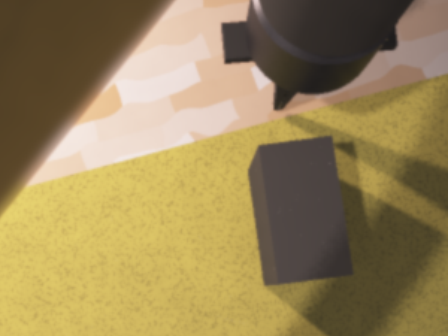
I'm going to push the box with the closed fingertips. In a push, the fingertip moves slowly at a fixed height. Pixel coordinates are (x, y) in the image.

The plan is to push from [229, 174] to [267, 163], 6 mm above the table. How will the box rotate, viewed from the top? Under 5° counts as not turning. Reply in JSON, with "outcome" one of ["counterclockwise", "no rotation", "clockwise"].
{"outcome": "clockwise"}
